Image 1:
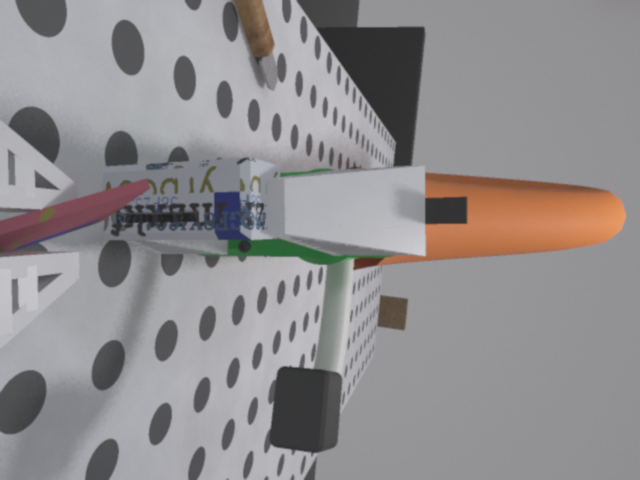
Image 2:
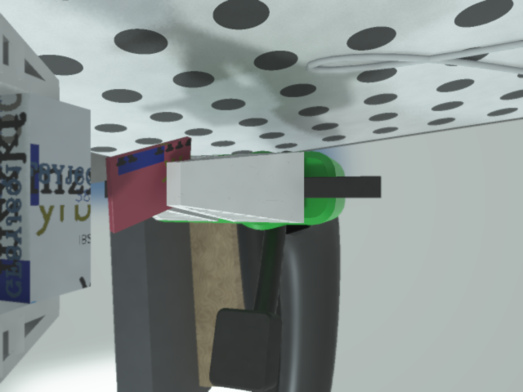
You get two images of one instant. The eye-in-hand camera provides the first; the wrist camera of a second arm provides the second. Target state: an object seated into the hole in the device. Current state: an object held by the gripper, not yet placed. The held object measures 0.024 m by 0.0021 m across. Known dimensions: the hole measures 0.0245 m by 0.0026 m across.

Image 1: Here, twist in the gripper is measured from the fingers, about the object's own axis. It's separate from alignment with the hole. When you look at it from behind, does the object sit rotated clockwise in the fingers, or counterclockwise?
counterclockwise
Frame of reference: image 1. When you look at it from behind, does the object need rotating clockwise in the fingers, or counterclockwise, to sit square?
clockwise
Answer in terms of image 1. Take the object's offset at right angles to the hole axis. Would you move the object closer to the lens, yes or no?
No
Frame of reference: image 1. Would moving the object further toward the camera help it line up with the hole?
No
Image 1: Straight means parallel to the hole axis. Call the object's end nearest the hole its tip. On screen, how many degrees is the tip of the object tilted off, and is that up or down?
19.3°, up
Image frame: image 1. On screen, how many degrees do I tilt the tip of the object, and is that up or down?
19.3°, down
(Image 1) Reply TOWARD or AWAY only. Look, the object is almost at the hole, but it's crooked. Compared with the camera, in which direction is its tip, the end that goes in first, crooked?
TOWARD
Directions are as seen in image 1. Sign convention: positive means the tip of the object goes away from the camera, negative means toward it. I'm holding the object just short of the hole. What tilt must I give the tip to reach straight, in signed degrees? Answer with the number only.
17.8
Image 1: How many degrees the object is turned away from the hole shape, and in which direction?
18.9° counterclockwise
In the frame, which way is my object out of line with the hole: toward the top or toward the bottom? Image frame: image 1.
top
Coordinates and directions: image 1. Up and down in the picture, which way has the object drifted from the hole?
Up
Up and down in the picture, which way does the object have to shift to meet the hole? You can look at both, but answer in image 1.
Down
